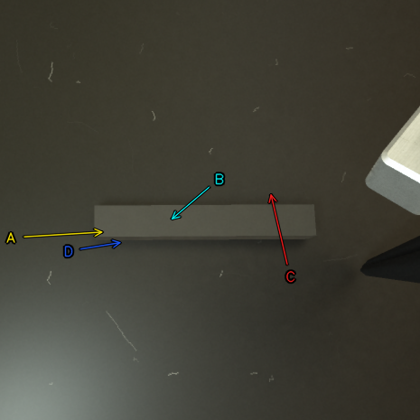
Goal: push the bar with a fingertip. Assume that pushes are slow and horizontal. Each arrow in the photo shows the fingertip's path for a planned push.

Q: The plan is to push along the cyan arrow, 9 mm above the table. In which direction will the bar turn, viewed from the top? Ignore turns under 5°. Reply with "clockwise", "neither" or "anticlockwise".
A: anticlockwise
